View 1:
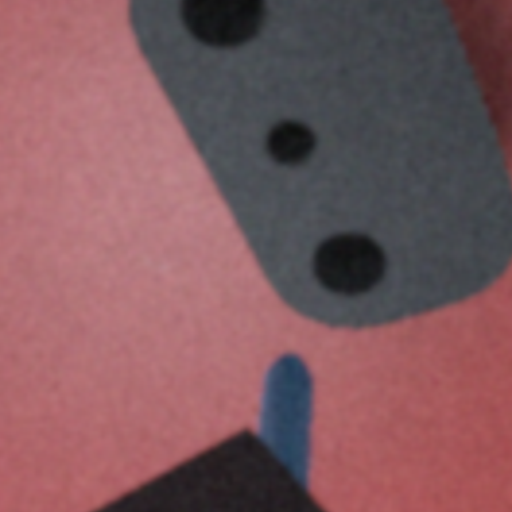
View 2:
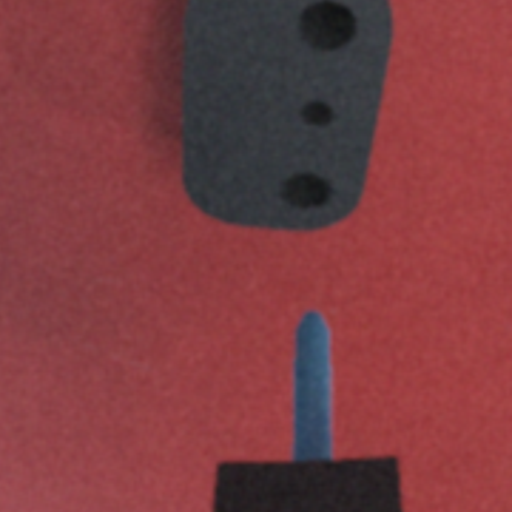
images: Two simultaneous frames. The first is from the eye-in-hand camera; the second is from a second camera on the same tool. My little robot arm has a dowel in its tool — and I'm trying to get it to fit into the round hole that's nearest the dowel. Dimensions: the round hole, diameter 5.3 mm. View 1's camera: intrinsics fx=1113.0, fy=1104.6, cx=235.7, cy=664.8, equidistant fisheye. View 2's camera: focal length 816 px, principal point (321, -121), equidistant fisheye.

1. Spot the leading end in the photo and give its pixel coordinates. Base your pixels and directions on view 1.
(289, 363)

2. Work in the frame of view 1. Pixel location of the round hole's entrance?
(290, 143)

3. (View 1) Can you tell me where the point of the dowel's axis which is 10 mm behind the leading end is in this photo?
(284, 439)

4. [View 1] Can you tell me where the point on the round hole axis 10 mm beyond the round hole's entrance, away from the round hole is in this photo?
(288, 181)

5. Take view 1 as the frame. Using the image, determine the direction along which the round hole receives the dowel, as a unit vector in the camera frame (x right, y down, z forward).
[0.06, -0.78, 0.62]

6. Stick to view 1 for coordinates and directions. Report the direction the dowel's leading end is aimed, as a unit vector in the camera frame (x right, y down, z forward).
[0.08, -0.78, 0.62]

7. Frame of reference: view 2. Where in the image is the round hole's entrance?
(315, 115)

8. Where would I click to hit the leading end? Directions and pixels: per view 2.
(312, 316)

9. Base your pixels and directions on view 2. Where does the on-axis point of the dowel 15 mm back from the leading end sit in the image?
(312, 420)

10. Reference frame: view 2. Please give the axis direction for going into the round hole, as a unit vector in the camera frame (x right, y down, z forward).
[0.00, -0.39, 0.92]

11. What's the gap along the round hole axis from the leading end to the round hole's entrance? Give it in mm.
41.4 mm

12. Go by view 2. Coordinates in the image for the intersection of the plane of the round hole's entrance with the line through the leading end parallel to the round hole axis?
(314, 107)

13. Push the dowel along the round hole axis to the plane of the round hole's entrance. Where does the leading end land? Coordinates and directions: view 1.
(299, 154)

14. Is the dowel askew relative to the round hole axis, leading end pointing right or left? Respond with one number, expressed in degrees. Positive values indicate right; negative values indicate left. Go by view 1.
1

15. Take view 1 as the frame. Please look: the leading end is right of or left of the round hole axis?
Right

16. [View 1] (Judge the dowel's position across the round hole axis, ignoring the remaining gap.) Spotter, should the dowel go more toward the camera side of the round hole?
Yes

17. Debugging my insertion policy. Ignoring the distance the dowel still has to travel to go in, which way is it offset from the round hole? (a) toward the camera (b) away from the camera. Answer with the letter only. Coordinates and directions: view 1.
b

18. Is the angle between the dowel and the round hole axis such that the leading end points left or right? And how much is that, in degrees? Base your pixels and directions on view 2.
0°

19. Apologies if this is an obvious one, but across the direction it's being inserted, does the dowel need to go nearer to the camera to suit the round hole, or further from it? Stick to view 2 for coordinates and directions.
further

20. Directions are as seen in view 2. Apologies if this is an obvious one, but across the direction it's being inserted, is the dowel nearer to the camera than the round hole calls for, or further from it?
nearer
